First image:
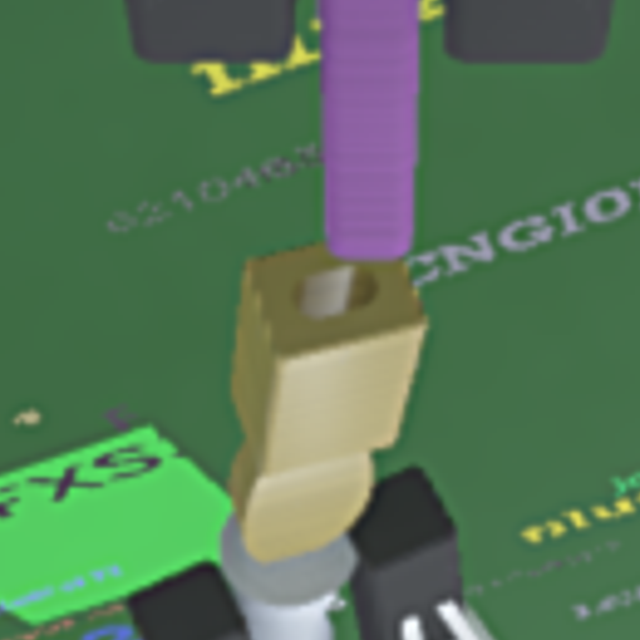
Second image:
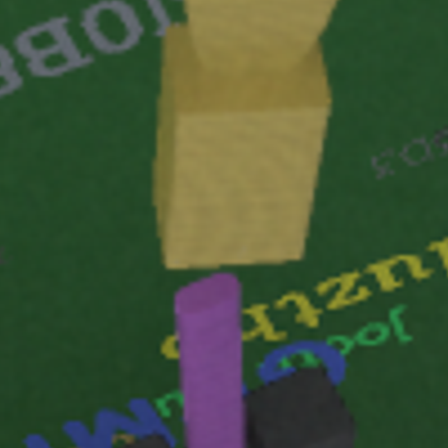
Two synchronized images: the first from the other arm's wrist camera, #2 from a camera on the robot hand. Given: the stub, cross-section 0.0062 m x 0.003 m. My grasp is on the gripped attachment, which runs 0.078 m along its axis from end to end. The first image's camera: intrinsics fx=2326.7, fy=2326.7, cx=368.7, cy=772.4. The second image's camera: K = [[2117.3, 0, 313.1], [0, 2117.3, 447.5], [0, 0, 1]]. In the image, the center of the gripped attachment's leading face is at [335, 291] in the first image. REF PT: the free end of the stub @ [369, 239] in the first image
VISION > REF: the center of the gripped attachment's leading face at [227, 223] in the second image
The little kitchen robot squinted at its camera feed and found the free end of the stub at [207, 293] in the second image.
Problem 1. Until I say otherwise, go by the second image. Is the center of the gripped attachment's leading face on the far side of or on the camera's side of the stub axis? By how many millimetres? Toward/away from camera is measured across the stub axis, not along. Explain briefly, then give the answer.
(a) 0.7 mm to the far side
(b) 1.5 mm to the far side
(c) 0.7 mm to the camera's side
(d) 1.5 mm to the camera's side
The second image: leading end at [227, 223], stub at [207, 293]
The first image: leading end at [335, 291], stub at [369, 239]
Let g be the gap along the axis, d the offset away from the second image's camera, and s the offset to the right in the second image
s ≈ 2.1 mm
In the second image it looks 5.9 mm out along the axis: 0.51 g + 0.86 d - 0.01 s = 5.9
In the first image it looks 3.9 mm out along the axis: 0.49 g - 0.8 d + 0.34 s = 3.9
Solving: g = 9.0 mm, d = 1.5 mm
Final answer: b
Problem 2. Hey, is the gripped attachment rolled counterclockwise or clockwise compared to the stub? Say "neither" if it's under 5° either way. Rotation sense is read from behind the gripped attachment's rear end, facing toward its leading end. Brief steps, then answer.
Across its leading end, its midline runs from [158, 228] to [295, 219]
Matched to the stub, that would run from [164, 246] to [289, 202]
So it's rolled about 18° clockwise
Final answer: clockwise
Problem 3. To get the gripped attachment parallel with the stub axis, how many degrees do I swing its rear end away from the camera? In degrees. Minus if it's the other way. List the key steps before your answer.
Leading end at [227, 223]
20 mm back along its center line: [245, 77]
If it were straight, that would be at [222, 86]
The difference has a component of 8.1 px away from the camera
At about 10.35 px/mm, that's 8.1 / 10.35 = 0.8 mm
Its rear end leans asin(0.8 / 20) = 2° that way, so its leading end points towards the camera
Final answer: -2
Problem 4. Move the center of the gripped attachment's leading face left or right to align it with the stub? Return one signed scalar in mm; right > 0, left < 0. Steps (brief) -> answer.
Leading end at [227, 223], stub at [207, 293]
Gap along the axis ≈ 9.0 mm
Pushed straight on, it lands at [229, 277]
Its miss has a component of 23.0 px right
Scale that way ≈ 11.02 px/mm
Offset = 23.0 / 11.02 = 2.1 mm
Final answer: -2.1
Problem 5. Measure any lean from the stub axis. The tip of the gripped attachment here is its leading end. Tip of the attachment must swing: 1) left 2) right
2
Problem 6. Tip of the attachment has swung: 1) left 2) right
1
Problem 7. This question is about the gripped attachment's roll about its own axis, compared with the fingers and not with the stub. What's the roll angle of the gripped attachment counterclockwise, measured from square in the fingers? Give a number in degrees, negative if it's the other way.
8
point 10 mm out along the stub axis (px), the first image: [369, 305]
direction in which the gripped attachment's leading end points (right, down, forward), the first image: [0.10, -0.29, -0.95]
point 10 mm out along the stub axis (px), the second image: [203, 233]
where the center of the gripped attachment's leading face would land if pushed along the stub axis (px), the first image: [334, 231]
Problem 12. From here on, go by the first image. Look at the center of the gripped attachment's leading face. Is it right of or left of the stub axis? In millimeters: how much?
left, 2.5 mm
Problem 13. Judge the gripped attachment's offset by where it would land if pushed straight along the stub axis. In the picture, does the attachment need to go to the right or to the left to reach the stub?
It needs to go to the right.
